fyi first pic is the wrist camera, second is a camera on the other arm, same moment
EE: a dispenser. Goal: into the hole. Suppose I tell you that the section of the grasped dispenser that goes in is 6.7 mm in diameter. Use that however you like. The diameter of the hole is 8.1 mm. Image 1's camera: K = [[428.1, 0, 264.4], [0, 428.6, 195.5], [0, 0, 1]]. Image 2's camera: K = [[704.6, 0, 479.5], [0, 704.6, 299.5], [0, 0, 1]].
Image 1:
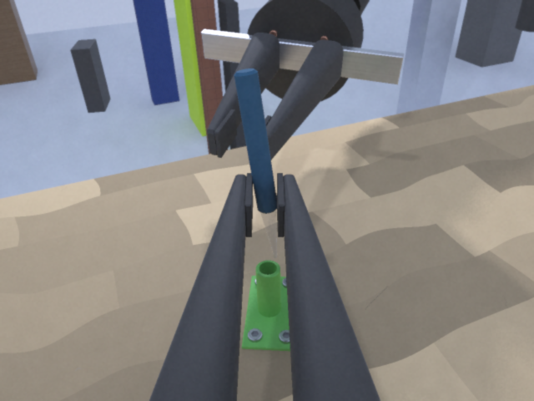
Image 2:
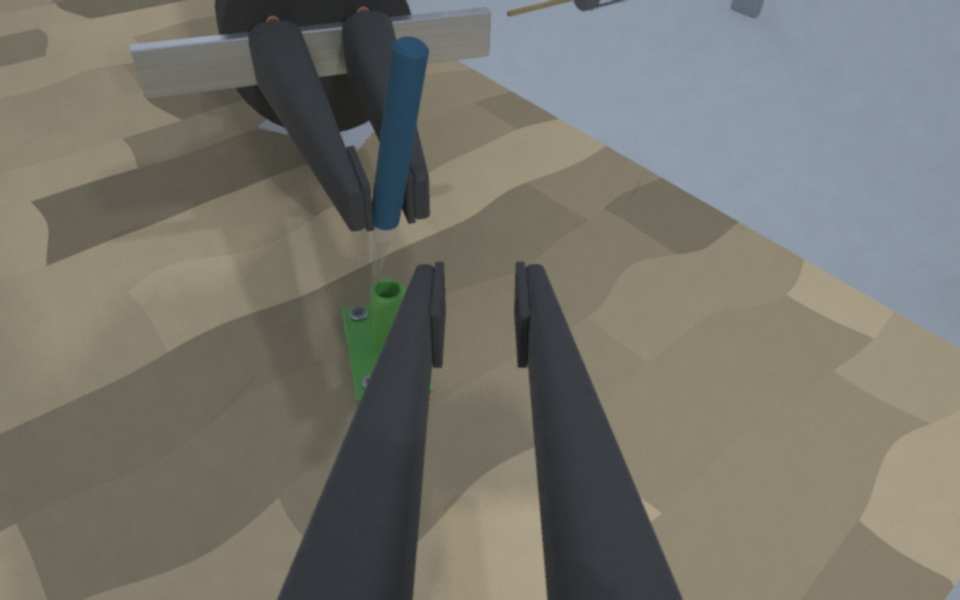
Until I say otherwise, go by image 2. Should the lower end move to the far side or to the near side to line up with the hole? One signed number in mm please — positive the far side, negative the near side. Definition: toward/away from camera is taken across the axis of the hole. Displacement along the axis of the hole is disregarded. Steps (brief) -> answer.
Image 2: lower end at (375, 277), hole at (387, 289)
Image 1: lower end at (275, 257), hole at (268, 268)
Let g be the gap along the axis, d the offset away from image 2's camera, and s the offset to the right in image 2
s ≈ -3.5 mm
In image 2 it looks 4.1 mm out along the axis: 0.74 g + 0.67 d + 0.01 s = 4.1
In image 1 it looks 4.6 mm out along the axis: 0.72 g - 0.68 d + 0.15 s = 4.6
Solving: g = 6.3 mm, d = -0.8 mm
Answer: 0.8

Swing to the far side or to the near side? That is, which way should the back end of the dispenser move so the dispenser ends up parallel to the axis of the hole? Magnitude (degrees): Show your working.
Lower end at (375, 277)
50 mm back along its center line: (395, 151)
If it were straight, that would be at (367, 137)
The difference has a component of 11.6 px to the near side
At about 1.96 px/mm, that's 11.6 / 1.96 = 5.9 mm
Its back end leans asin(5.9 / 50) = 7° that way, so its lower end points to the far side
Answer: 7 deg to the far side
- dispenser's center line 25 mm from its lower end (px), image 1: (267, 207)
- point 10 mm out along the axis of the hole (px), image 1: (267, 251)
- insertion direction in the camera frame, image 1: [0.03, 0.82, 0.57]
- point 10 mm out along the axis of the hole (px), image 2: (386, 266)
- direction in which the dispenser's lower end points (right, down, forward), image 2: [-0.21, 0.64, 0.74]
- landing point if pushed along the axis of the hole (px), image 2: (376, 292)
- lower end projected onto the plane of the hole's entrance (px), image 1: (276, 267)

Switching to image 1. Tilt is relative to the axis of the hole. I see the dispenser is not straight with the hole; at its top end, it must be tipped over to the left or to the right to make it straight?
It must be tipped to the right.

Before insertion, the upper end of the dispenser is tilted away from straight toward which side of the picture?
Left
